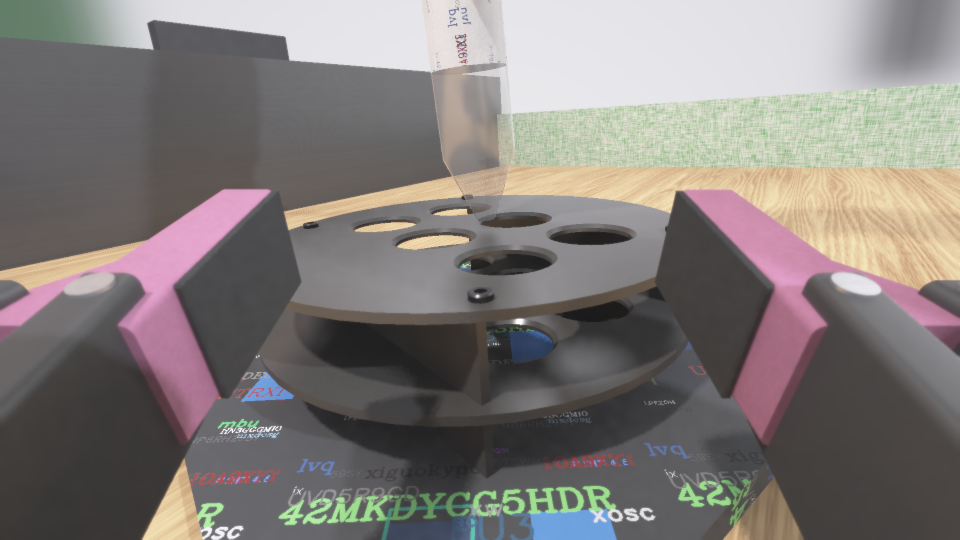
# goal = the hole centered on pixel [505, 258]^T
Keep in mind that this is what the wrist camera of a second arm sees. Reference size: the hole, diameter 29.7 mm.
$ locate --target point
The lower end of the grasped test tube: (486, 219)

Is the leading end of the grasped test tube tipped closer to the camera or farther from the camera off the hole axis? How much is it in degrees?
1° farther

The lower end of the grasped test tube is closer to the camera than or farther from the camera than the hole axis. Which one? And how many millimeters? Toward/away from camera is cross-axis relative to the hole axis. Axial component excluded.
44.5 mm farther

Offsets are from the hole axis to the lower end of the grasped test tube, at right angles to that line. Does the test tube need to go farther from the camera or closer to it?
Closer to the camera, by 44.5 mm.

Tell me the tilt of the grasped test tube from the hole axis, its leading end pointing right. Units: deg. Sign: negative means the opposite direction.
3

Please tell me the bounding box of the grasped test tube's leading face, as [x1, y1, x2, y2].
[477, 217, 494, 221]

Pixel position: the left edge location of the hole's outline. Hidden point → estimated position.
(458, 260)

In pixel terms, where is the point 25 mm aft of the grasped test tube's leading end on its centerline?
(479, 156)

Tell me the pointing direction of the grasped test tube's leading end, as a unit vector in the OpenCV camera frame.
[0.11, 0.95, 0.30]

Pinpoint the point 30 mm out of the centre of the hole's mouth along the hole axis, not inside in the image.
(500, 161)

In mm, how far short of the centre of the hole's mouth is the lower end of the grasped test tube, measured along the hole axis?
3.6 mm

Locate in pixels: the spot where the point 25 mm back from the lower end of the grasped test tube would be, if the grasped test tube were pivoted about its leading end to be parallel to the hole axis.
(482, 156)

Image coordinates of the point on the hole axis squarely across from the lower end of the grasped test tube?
(504, 247)

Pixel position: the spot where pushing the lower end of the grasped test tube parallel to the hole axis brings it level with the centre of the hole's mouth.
(486, 227)

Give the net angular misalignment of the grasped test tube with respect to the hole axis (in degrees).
3
